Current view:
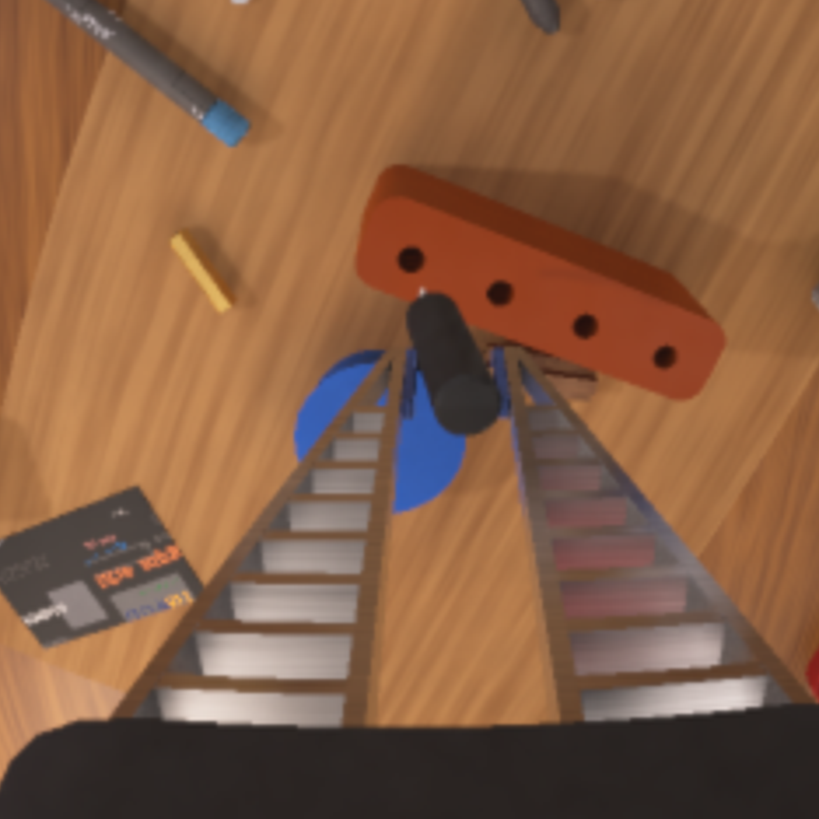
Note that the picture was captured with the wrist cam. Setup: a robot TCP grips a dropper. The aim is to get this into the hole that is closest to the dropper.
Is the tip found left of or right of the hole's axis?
right
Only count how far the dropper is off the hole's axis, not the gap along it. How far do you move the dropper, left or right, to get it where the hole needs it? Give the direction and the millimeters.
2.3 mm left
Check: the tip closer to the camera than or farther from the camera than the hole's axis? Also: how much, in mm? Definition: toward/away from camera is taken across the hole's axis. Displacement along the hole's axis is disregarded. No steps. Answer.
farther, 1.7 mm
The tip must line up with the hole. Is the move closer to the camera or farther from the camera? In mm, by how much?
closer, 1.7 mm
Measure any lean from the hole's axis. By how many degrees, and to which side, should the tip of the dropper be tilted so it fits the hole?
6° to the right
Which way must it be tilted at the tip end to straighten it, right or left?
right
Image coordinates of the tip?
(422, 291)
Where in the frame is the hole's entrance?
(411, 259)
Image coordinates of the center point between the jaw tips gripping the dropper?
(455, 357)
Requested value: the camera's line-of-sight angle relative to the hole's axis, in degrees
17 degrees
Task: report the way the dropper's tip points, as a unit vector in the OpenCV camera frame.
[-0.22, -0.36, 0.91]
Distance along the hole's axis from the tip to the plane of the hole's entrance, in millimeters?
Hard to tell from this far: probably 6 to 32 mm. A closer look would settle it.
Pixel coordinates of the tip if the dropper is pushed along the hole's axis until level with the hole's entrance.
(420, 265)
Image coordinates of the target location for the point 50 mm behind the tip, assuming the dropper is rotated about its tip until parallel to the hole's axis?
(428, 373)
